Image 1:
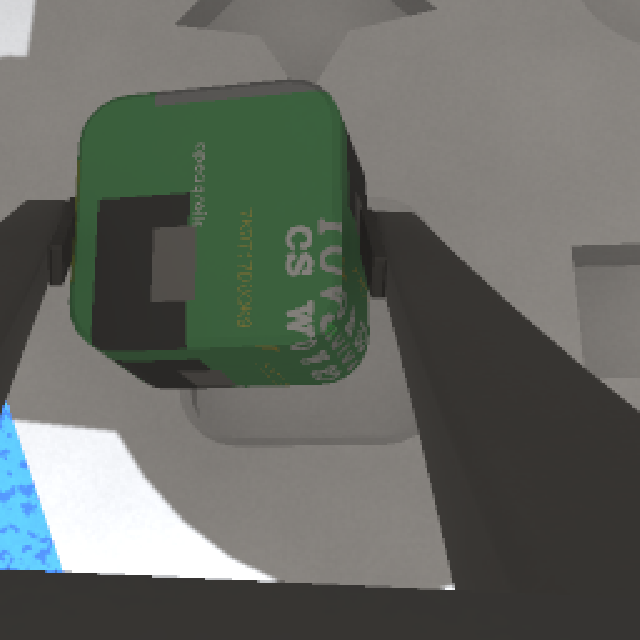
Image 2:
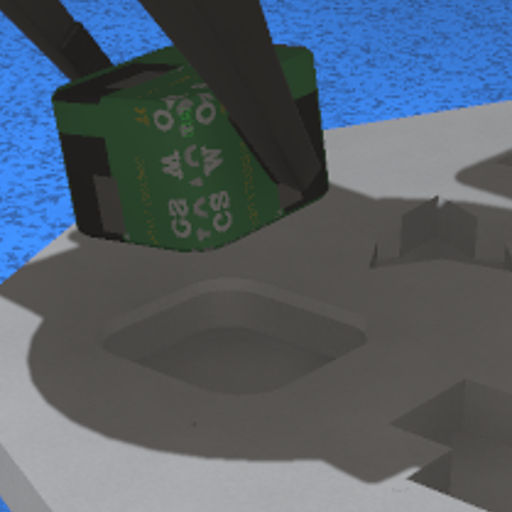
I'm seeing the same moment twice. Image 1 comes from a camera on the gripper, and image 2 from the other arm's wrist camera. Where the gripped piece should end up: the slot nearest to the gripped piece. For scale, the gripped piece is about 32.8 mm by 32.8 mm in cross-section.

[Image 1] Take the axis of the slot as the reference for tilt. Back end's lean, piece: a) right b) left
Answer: b
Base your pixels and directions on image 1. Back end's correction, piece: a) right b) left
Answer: a
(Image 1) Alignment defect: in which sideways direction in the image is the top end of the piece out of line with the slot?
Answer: Left
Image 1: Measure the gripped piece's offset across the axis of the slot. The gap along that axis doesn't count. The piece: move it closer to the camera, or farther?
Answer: Closer
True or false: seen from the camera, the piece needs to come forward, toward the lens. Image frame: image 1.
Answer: True
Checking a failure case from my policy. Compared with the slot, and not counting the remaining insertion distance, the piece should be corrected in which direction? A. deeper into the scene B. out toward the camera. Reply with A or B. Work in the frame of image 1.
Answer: B
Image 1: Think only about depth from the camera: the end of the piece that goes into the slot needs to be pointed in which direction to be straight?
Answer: Toward the camera
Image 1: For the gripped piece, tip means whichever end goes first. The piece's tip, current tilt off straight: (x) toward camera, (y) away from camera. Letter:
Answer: y
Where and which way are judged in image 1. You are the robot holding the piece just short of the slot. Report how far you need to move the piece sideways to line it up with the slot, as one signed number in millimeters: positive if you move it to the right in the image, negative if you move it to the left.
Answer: +7.0 mm
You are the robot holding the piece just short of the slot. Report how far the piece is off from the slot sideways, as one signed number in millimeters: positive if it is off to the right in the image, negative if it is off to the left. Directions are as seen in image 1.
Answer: -7.0 mm
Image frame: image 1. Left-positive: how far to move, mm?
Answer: -7.0 mm
